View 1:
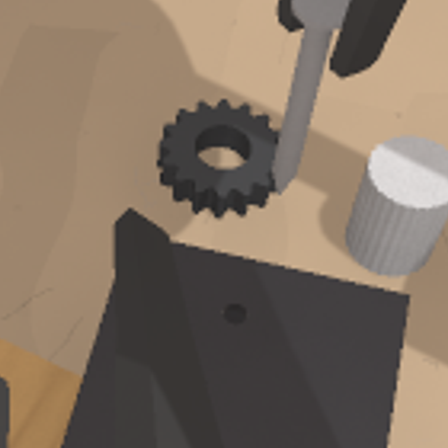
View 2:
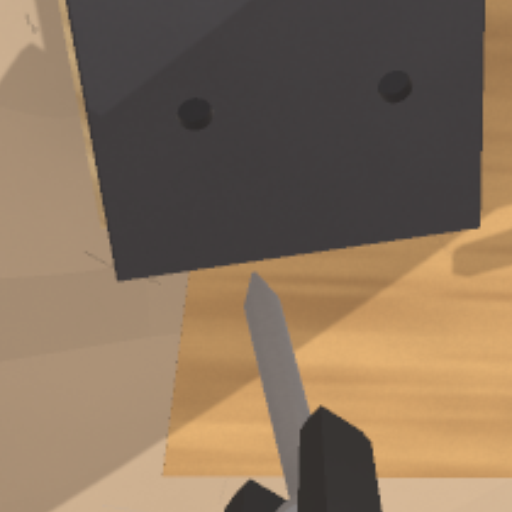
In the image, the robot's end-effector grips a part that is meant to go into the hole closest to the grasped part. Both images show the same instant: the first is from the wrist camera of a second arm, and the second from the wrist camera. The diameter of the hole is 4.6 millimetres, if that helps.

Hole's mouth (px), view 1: (235, 313)
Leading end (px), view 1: (279, 193)
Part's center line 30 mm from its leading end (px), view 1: (312, 56)
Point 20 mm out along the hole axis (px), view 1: (248, 252)
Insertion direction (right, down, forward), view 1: [-0.01, 0.53, 0.85]
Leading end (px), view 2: (254, 273)
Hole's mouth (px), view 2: (195, 114)
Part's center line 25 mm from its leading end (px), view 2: (292, 423)
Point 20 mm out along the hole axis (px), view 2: (214, 198)
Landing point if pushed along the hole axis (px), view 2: (208, 92)
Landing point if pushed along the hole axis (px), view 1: (247, 325)

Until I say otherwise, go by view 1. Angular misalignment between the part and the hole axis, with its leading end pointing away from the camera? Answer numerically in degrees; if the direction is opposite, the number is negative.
0

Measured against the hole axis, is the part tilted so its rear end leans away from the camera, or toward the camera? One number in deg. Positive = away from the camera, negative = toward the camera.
0

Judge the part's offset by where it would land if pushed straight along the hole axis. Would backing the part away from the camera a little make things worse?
No
